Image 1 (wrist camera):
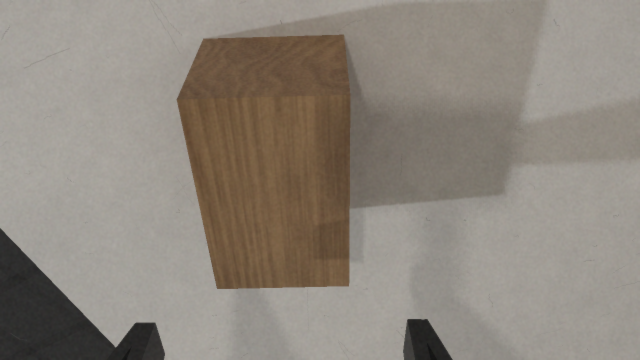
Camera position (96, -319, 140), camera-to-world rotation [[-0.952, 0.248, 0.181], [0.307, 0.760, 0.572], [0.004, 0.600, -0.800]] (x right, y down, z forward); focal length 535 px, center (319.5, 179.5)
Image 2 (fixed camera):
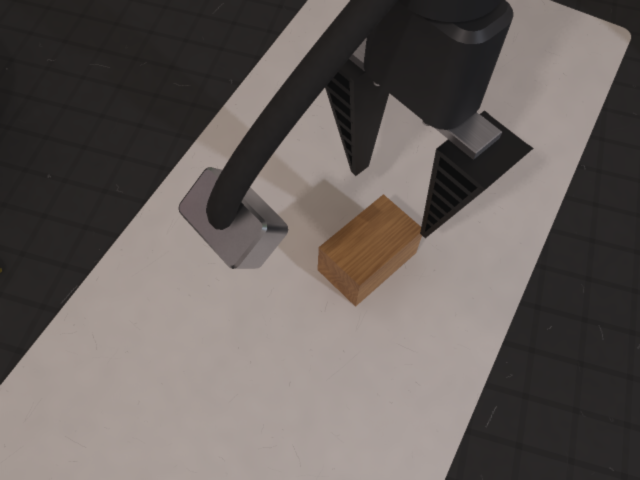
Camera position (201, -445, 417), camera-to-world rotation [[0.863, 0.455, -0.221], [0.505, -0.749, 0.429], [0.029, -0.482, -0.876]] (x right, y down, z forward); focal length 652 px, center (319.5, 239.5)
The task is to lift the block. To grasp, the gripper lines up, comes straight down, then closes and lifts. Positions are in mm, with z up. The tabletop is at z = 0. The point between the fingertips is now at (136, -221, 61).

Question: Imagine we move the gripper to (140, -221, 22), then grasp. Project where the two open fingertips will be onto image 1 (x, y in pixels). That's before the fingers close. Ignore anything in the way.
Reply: (180, 228) and (374, 225)

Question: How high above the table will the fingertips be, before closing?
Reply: 22 mm

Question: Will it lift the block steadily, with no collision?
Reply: Yes
